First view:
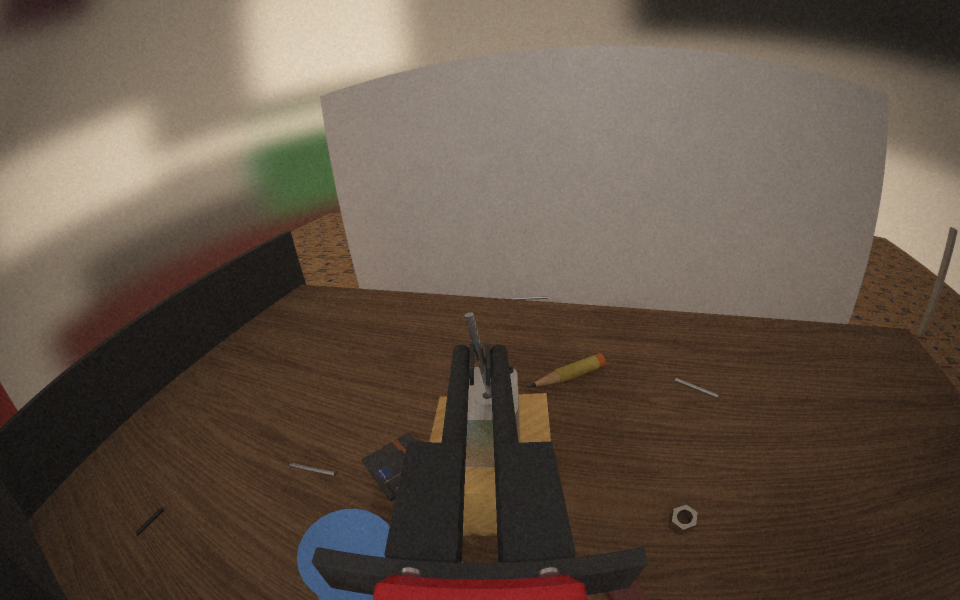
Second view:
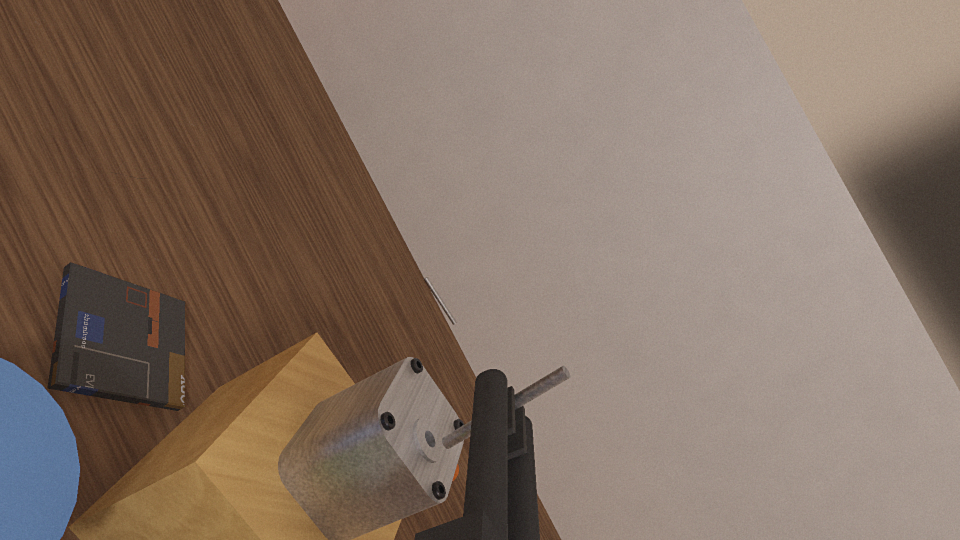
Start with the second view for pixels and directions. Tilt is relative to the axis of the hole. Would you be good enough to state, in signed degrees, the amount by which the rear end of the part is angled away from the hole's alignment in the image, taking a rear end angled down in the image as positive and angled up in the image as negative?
-5.8°
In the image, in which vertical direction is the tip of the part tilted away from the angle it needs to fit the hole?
Down
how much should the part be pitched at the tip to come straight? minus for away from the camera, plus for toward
+3.1°
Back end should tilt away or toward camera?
away
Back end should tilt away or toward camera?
away
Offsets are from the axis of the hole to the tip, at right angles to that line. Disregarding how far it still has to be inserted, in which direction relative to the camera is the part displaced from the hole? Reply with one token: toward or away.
toward
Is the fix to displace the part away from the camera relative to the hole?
Yes
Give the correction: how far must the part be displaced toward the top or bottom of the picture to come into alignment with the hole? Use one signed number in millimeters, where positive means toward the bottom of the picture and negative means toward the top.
-4 mm
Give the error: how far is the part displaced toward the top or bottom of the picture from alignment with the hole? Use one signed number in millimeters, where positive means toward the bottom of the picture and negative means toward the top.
+4 mm
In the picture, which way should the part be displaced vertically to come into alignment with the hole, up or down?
Up
